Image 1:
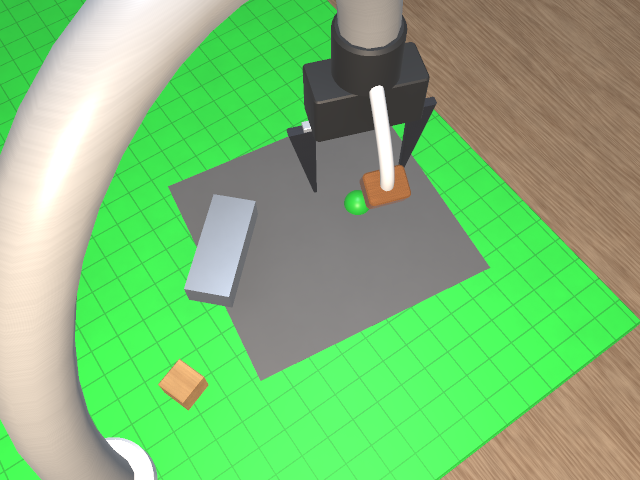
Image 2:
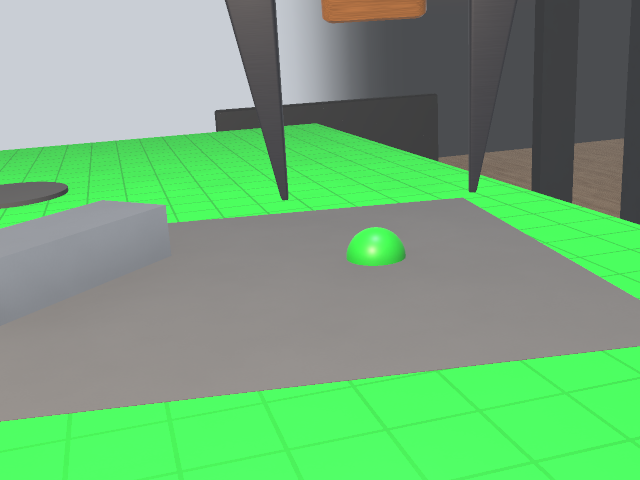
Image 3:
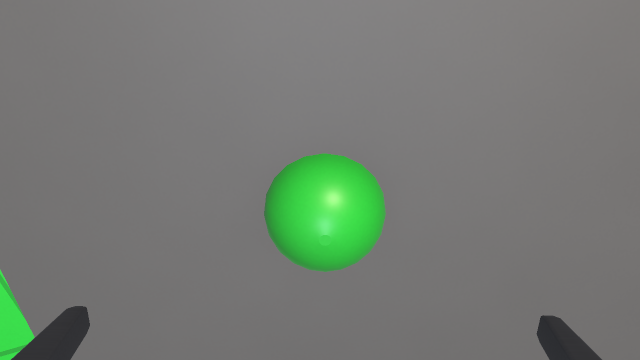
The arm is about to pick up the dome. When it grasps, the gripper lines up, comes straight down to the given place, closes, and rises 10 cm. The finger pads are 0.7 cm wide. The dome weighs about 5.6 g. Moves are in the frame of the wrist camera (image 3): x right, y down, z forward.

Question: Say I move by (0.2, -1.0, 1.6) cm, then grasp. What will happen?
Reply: It slips out as the fingers close.

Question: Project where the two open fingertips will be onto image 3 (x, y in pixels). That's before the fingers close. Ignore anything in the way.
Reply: (123, 261) and (519, 269)

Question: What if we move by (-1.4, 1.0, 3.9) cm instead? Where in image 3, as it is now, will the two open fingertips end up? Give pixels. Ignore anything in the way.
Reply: (99, 316) and (437, 323)

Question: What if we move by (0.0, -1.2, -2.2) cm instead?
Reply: (33, 280) and (590, 291)

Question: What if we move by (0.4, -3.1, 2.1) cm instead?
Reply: (137, 180) and (518, 188)

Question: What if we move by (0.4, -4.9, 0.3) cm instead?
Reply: (110, 100) and (547, 110)

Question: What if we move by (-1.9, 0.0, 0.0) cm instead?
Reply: (2, 316) and (452, 325)

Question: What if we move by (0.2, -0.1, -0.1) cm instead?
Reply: (94, 313) and (546, 321)
